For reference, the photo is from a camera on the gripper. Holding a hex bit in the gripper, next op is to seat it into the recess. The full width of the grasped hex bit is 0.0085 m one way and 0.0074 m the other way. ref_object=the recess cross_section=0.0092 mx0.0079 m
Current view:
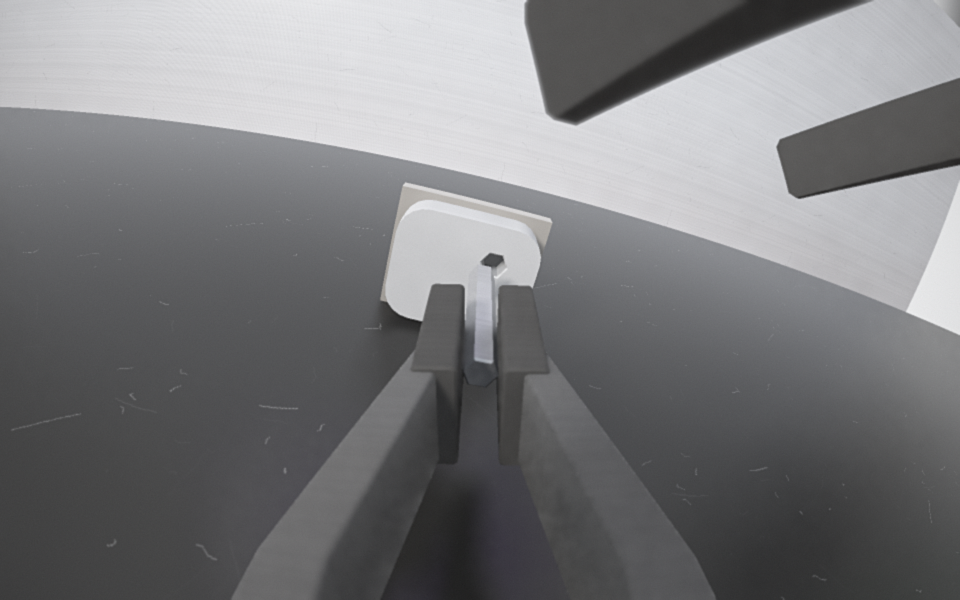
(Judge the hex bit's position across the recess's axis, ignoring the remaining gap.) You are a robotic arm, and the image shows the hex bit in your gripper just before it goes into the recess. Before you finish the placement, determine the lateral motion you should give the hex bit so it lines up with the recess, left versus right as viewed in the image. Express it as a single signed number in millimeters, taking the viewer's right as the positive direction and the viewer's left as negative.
+4.0 mm

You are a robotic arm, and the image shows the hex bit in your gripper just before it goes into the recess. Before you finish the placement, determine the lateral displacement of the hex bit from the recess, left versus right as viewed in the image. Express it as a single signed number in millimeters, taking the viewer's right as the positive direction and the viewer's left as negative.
-4.0 mm

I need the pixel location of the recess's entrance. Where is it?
(493, 265)

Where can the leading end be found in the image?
(481, 275)

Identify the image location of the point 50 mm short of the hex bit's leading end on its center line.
(480, 354)

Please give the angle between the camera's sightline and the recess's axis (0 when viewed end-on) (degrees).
21°

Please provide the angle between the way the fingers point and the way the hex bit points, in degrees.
0°

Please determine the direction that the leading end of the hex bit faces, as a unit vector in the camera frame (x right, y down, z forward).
[0.00, -0.43, 0.90]

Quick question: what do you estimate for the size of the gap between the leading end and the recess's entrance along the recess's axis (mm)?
12.5 mm

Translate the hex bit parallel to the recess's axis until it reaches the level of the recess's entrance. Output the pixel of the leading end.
(482, 262)

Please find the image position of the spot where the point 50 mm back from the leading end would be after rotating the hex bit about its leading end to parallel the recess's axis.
(480, 354)

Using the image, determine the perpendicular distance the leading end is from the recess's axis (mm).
4.2 mm
